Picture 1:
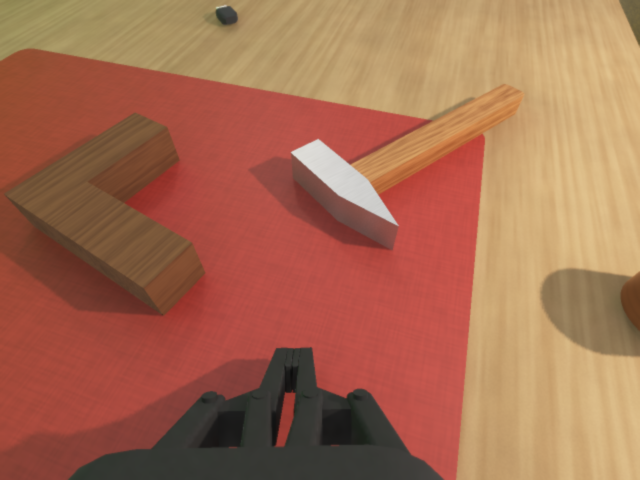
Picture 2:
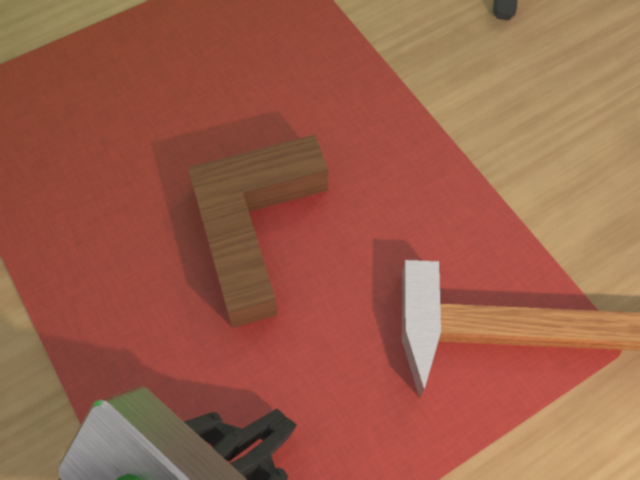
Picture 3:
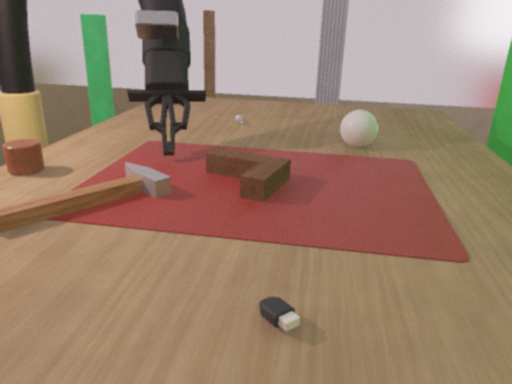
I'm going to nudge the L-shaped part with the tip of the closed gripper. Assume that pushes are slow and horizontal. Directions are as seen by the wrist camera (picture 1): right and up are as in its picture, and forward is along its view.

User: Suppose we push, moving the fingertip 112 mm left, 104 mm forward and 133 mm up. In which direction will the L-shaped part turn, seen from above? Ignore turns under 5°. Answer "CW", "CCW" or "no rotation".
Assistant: CCW

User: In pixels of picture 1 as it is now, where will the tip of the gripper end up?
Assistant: [144, 121]

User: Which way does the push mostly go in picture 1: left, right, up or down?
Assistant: up

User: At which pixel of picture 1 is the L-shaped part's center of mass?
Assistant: [111, 205]
